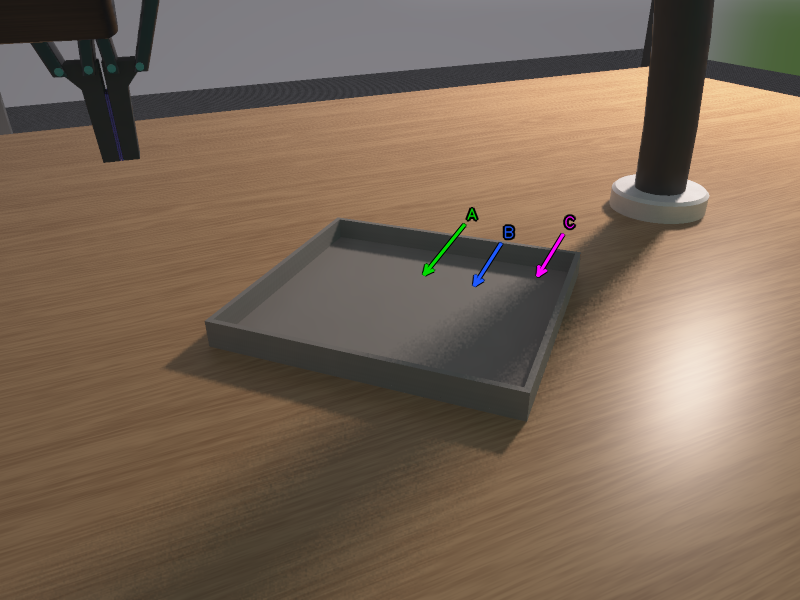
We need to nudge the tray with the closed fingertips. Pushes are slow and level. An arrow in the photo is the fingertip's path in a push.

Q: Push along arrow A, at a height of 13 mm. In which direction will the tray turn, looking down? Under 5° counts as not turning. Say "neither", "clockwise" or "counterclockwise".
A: neither

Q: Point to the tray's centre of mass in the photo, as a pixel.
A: [410, 302]
